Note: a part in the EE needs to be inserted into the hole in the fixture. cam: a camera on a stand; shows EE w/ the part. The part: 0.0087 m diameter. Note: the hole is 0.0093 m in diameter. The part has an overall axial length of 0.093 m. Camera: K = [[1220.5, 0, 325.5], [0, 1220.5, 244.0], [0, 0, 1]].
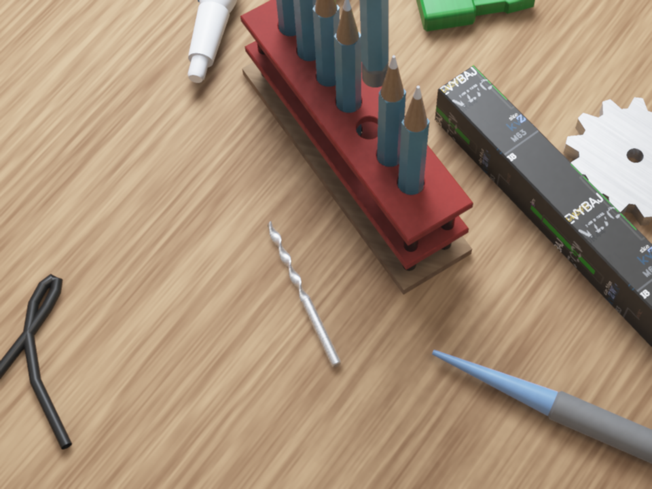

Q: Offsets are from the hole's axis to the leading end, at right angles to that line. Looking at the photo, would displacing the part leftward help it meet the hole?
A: Yes
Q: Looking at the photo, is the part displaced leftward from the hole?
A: No
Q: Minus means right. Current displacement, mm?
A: -1.9 mm
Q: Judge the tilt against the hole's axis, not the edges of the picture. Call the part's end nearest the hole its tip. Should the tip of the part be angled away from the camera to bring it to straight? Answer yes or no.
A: yes
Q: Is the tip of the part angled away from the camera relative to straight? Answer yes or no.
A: no
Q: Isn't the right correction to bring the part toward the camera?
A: Yes
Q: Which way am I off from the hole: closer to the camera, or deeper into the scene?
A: Deeper into the scene.
